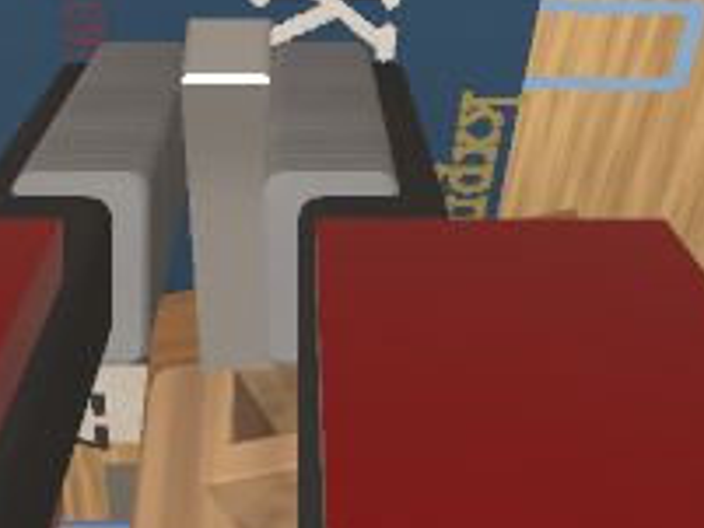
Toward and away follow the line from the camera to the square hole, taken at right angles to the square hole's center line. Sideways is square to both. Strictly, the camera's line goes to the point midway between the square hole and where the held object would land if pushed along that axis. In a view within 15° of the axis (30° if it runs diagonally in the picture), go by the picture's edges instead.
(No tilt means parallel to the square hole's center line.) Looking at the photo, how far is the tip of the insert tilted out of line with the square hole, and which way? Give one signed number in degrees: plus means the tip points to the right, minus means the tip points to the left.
-17°
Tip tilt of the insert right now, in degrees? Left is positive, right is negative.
+17°
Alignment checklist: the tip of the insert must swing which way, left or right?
right
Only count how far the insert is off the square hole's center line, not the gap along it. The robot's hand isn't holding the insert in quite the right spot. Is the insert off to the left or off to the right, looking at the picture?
It's off to the right.
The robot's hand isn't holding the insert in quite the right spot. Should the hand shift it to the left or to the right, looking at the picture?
It should shift it to the left.
